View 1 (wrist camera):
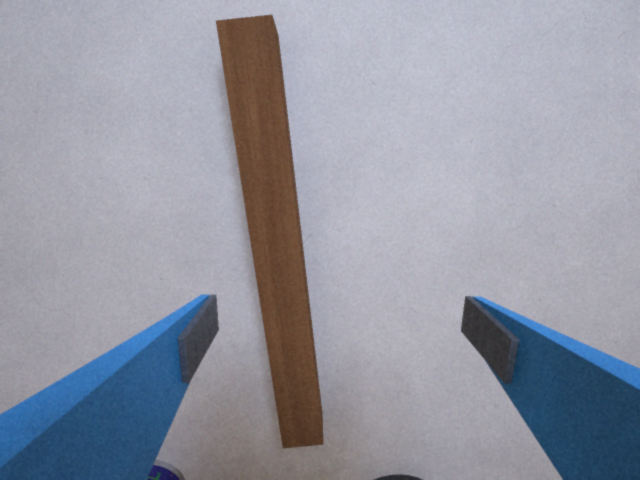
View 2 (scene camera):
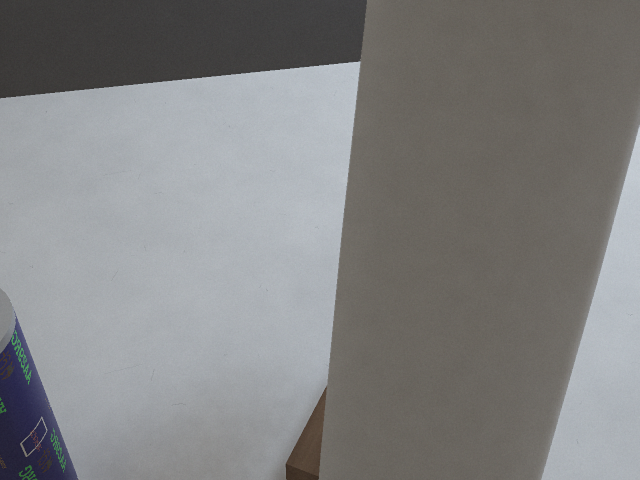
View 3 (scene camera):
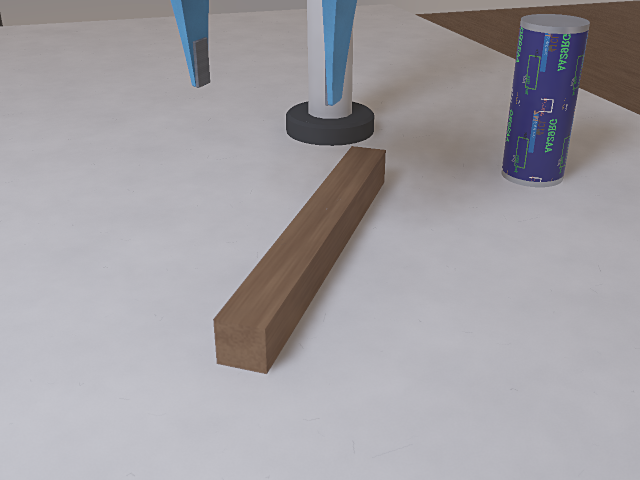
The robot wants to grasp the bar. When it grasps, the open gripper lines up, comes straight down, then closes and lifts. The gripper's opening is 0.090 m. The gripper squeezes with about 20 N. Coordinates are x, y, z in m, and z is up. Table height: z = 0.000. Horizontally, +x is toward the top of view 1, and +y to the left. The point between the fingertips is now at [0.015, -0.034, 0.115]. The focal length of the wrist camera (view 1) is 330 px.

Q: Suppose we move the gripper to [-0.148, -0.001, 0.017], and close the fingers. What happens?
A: The fingers miss it, and close on air.
